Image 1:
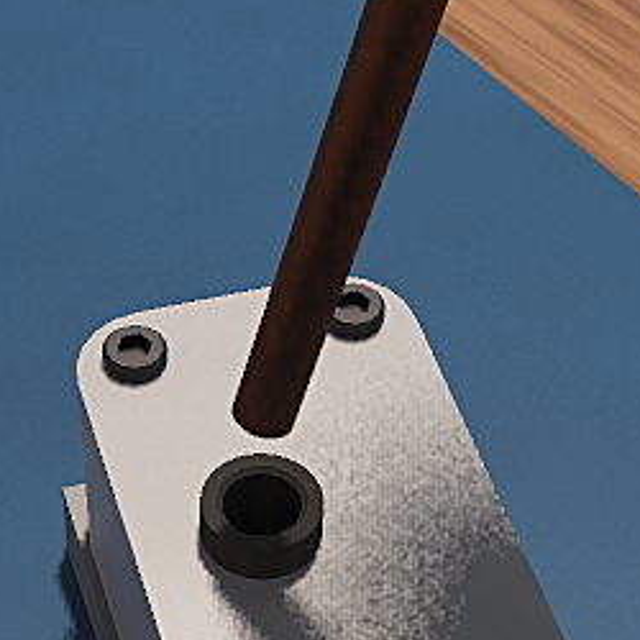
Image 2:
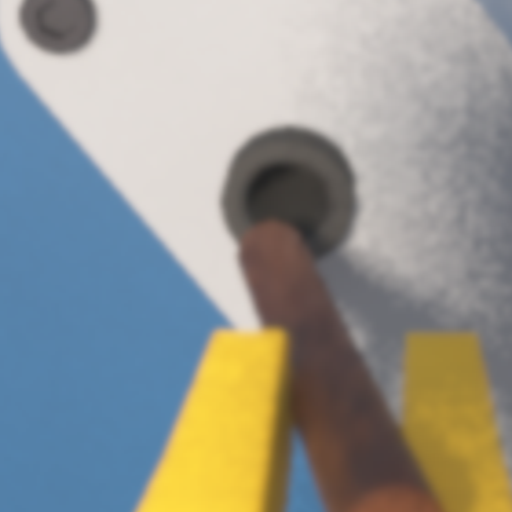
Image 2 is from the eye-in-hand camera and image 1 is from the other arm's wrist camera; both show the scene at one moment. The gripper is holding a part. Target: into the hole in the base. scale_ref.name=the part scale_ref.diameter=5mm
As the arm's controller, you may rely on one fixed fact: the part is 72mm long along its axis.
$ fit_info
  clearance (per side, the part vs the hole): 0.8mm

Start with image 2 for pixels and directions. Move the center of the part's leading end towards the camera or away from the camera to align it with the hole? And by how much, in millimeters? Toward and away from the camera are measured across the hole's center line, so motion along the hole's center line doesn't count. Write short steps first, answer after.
Image 2: tip at (271, 255), hole at (286, 205)
Image 1: tip at (261, 419), hole at (262, 500)
Let g be the gap along the axis, d the offset away from image 2's camera, and s the offset to the right in image 2
s ≈ -0.2 mm
In image 2 it looks 3.8 mm out along the axis: 0.35 g + 0.94 d = 3.8
In image 1 it looks 6.3 mm out along the axis: 0.63 g - 0.64 d - 0.44 s = 6.3
Solving: g = 10.1 mm, d = 0.3 mm
=> towards, 0.3 mm

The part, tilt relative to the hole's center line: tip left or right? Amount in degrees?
left, 7 deg

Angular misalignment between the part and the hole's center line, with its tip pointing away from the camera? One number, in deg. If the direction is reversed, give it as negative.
13
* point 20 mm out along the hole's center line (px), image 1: (268, 329)
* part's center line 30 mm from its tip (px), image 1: (375, 93)
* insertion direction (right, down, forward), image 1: [-0.04, 0.57, 0.82]
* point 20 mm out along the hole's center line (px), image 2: (260, 305)
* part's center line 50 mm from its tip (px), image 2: (343, 421)
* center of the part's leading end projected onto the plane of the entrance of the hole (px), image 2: (283, 206)
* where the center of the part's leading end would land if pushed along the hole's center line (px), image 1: (259, 501)

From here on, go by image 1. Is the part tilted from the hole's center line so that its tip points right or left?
left

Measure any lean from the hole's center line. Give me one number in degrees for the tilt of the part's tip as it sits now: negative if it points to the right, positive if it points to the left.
+13°
